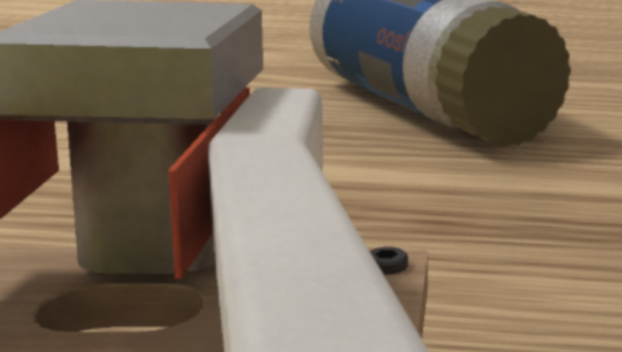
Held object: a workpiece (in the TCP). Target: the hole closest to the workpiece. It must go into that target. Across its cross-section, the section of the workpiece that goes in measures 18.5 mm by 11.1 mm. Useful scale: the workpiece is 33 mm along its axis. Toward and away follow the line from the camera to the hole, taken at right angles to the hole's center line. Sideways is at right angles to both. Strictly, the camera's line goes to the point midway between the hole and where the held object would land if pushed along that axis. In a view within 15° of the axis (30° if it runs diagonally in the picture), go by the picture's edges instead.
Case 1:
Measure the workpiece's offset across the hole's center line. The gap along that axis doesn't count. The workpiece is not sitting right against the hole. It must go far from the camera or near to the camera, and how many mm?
Near to the camera, by 10.3 mm.
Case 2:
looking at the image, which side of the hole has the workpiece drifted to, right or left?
right
